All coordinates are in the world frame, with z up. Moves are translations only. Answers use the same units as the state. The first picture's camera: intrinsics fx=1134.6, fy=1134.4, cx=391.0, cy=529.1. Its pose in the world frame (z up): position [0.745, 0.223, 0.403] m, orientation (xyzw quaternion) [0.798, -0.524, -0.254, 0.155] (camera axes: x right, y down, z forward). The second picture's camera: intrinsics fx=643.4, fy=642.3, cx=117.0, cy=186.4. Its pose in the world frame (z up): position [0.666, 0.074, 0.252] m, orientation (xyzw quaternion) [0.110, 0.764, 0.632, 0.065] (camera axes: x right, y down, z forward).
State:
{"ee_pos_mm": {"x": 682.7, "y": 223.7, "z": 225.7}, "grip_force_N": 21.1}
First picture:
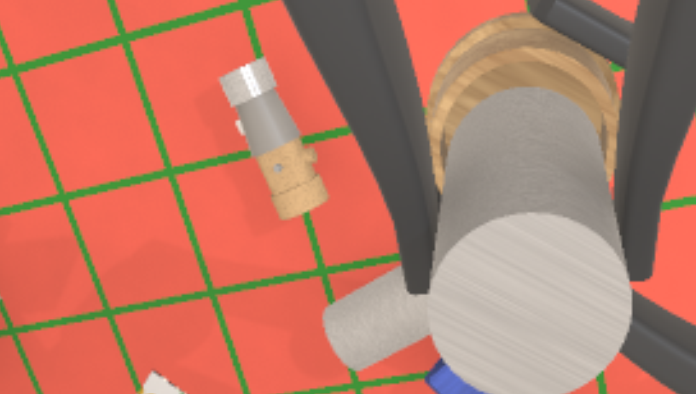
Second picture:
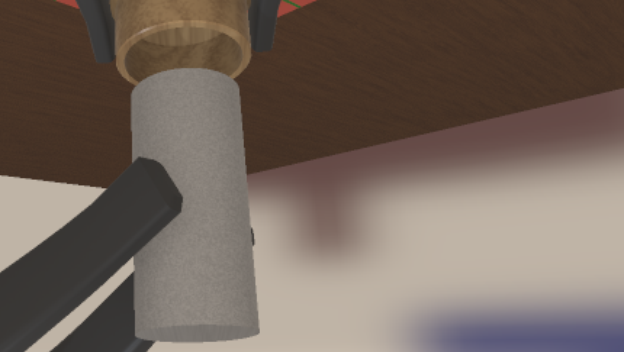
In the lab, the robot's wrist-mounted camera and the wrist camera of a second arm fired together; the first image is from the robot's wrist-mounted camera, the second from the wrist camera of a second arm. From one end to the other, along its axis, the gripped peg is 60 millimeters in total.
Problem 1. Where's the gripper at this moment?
{"x": 682.7, "y": 223.7, "z": 225.7}
